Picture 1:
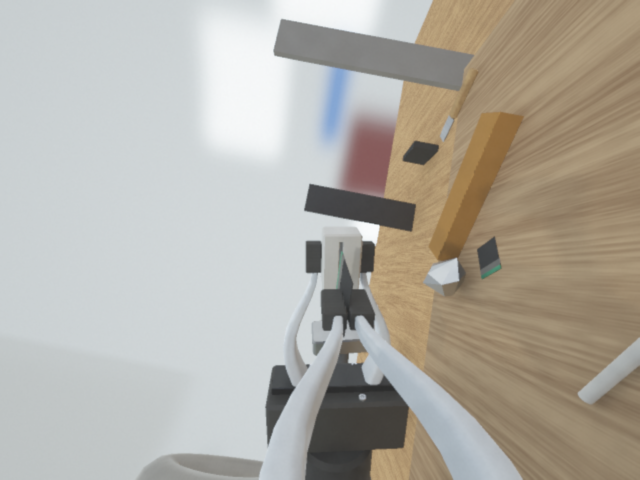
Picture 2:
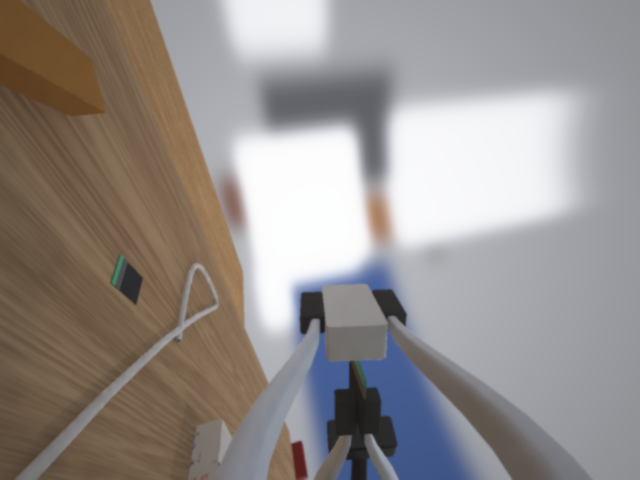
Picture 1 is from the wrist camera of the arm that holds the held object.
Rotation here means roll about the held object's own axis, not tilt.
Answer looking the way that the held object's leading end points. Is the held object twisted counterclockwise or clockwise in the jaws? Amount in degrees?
Clockwise, 5°
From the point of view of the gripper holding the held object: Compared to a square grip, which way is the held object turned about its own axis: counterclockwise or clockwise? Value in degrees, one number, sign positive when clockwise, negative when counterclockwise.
5
